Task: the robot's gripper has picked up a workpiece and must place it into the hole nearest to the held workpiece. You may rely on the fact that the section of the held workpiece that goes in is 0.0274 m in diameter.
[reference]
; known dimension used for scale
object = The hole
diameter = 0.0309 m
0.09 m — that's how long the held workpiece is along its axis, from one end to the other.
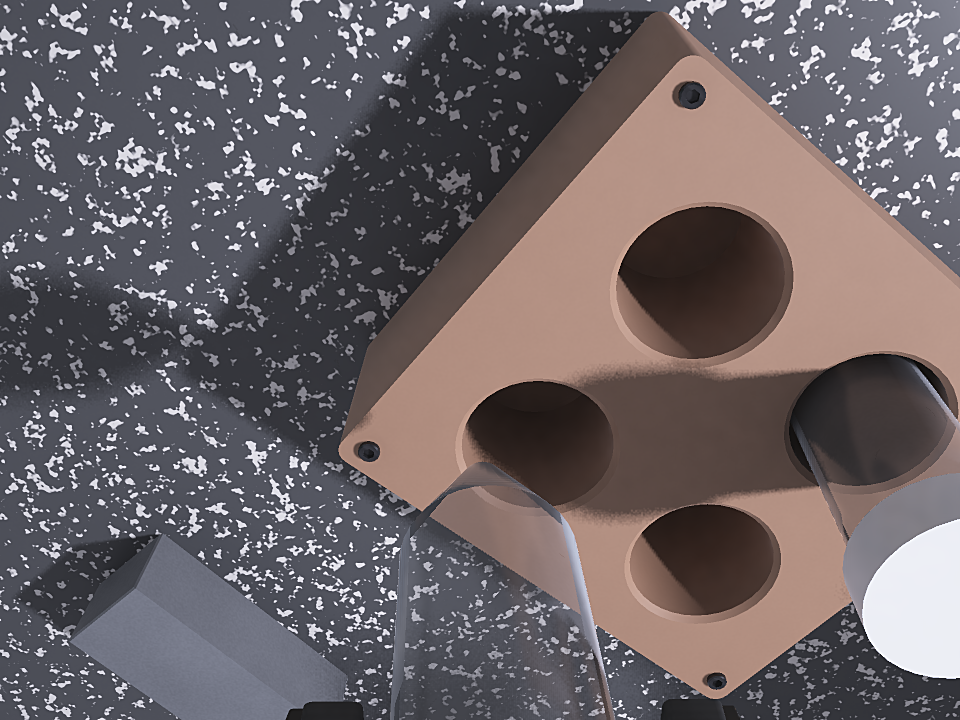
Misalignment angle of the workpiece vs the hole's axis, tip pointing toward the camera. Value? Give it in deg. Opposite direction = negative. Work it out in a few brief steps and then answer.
If it were straight, the workpiece would be seen about 35° from end-on
It's seen about 31° from end-on
Its tail end leans 35 - 31 = 4° toward the camera, so its tip points away from the camera
So: -4
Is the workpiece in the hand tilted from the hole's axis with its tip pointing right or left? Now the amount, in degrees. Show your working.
Tip at (482, 478)
50 mm back along its center line: (498, 679)
If it were straight, that would be at (469, 701)
The difference has a component of 28.6 px right
At about 7.69 px/mm, that's 28.6 / 7.69 = 3.7 mm
Its tail end leans asin(3.7 / 50) = 4° that way, so its tip points left
So: 4 degrees left
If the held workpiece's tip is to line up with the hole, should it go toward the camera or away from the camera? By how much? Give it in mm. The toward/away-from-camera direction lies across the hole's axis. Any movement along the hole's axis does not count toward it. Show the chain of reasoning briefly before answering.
Tip at (482, 478), hole at (537, 450)
Gap along the axis ≈ 25.3 mm
Pushed straight in, it lands at (486, 404)
Its miss has a component of 45.5 px toward the camera
Scale that way ≈ 4.22 px/mm
Offset = 45.5 / 4.22 = 10.8 mm
So: 10.8 mm away
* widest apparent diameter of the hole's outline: 152 px
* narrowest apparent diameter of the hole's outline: 127 px
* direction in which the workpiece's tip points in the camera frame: [-0.04, -0.41, 0.91]
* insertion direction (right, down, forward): [0.03, -0.48, 0.88]
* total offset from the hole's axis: 14.9 mm
